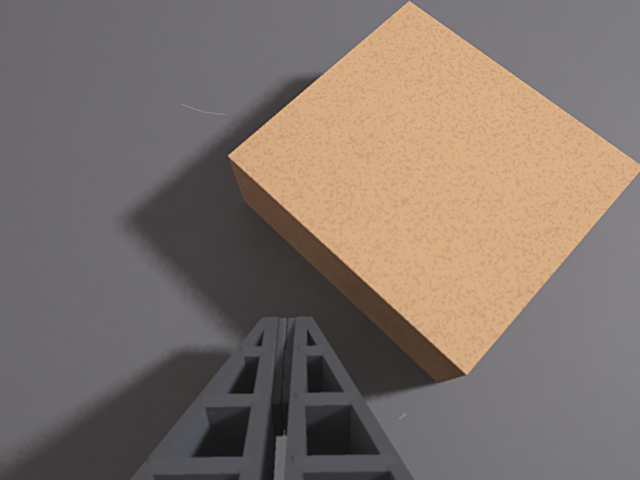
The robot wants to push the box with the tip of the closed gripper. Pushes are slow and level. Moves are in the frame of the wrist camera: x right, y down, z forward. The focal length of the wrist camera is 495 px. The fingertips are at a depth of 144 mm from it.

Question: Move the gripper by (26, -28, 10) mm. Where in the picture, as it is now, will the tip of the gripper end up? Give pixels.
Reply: (374, 238)

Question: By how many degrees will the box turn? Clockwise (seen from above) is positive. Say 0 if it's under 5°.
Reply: 0
